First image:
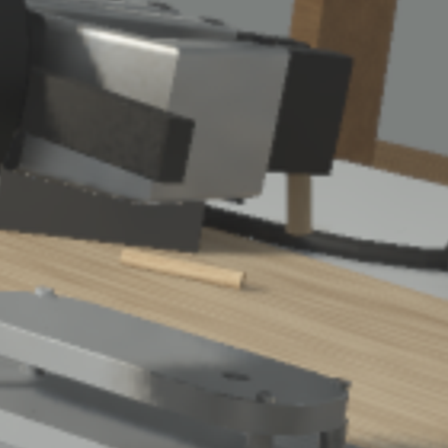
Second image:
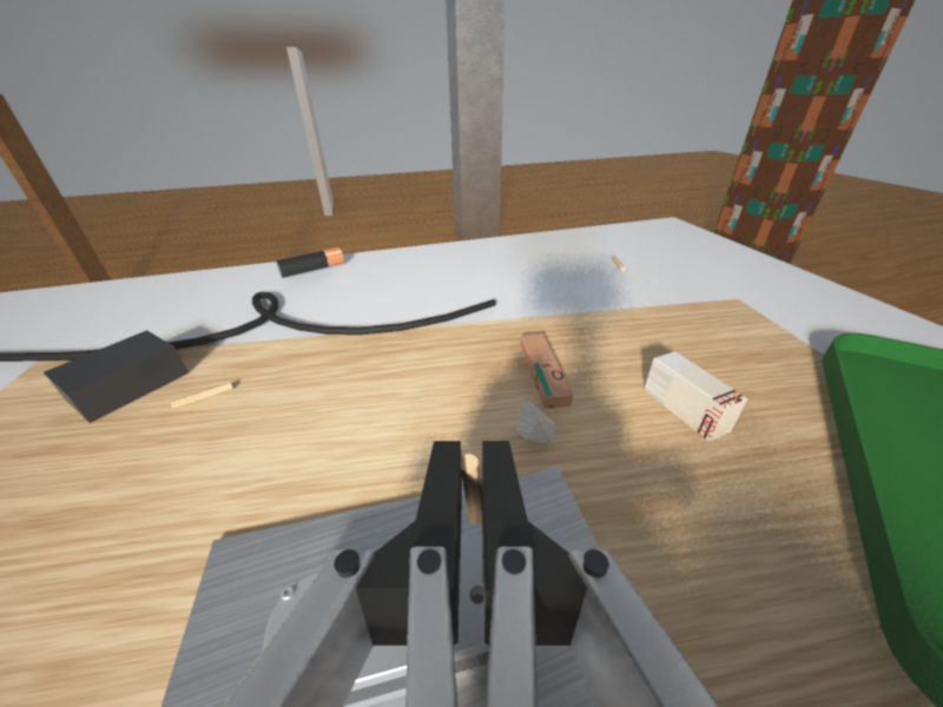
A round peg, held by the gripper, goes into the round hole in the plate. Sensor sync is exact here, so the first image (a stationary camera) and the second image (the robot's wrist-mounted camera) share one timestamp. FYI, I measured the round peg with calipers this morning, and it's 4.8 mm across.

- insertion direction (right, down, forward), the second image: [0.02, 0.82, 0.58]
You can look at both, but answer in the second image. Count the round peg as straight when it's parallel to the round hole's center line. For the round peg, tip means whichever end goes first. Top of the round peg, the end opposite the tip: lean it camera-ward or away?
Away
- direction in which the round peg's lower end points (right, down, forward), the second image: [0.07, 0.70, 0.71]
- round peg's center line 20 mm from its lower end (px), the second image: (472, 487)
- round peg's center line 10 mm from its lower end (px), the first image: (298, 180)
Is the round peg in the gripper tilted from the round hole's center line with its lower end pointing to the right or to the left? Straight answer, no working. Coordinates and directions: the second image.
right
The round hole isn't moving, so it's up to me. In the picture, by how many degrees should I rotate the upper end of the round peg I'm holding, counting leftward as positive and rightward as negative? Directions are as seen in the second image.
-3°
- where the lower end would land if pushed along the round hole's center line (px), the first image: (278, 374)
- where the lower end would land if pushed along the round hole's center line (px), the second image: (477, 561)
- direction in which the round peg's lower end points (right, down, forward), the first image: [0.03, 0.98, 0.19]
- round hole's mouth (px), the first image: (235, 376)
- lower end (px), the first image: (299, 231)
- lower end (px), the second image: (476, 516)
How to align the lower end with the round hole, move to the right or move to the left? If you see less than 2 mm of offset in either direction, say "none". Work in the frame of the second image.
none
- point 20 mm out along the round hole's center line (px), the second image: (477, 564)
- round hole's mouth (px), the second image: (478, 594)
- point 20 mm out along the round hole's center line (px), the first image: (251, 273)
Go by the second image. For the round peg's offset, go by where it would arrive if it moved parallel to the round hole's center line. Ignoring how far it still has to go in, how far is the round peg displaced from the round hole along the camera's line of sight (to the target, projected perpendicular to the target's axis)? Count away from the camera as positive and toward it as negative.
+10.8 mm
